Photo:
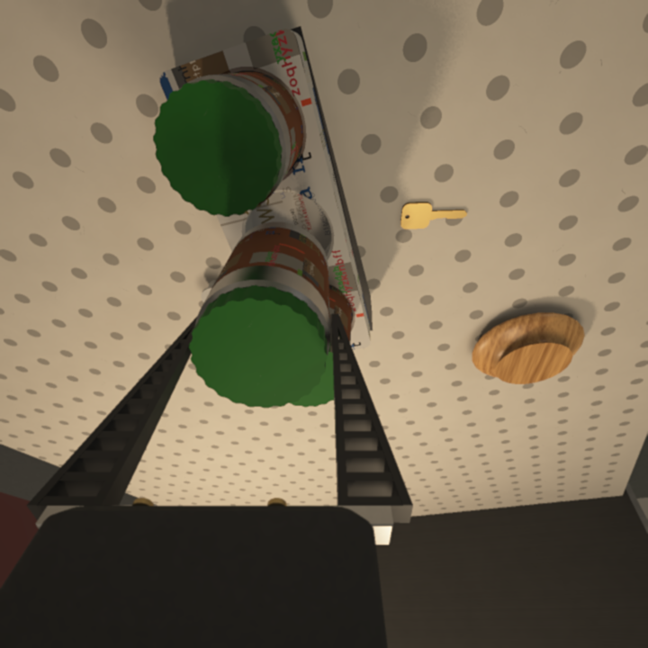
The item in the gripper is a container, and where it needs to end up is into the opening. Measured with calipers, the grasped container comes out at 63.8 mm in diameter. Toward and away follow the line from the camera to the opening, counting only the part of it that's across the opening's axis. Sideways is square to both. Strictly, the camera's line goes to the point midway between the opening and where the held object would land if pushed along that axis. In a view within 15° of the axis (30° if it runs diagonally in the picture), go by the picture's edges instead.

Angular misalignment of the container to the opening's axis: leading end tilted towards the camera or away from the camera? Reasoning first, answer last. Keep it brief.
Leading end at x=280, y=268
50 mm back along its center line: x=271, y=305
If it were straight, that would be at x=264, y=308
The difference has a component of 5.6 px towards the camera
At about 1.48 px/mm, that's 5.6 / 1.48 = 3.8 mm
Its tail end leans asin(3.8 / 50) = 4° that way, so its leading end points away from the camera
Final answer: Away

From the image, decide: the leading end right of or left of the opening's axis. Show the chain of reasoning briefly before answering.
Leading end at x=280, y=268, opening at x=287, y=237
Gap along the axis ≈ 41.8 mm
Pushed straight in, it lands at x=290, y=243
Its miss has a component of 4.8 px right
Scale that way ≈ 1.35 px/mm
Offset = 4.8 / 1.35 = 3.6 mm
Final answer: Right

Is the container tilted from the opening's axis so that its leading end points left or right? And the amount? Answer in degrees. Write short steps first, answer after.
Leading end at x=280, y=268
50 mm back along its center line: x=271, y=305
If it were straight, that would be at x=264, y=308
The difference has a component of 5.3 px right
At about 1.83 px/mm, that's 5.3 / 1.83 = 2.9 mm
Its tail end leans asin(2.9 / 50) = 3° that way, so its leading end points left
Final answer: 3° left

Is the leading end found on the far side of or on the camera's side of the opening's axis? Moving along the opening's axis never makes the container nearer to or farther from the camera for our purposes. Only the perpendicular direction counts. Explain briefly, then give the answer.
Leading end at x=280, y=268, opening at x=287, y=237
Gap along the axis ≈ 41.8 mm
Pushed straight in, it lands at x=290, y=243
Its miss has a component of 4.6 px away from the camera
Scale that way ≈ 1.23 px/mm
Offset = 4.6 / 1.23 = 3.7 mm
Final answer: Far side
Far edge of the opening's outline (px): x=273, y=272
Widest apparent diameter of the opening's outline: 89 px
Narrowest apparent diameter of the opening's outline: 81 px
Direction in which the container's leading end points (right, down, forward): [0.00, -0.53, 0.85]
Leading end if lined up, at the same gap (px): x=277, y=261
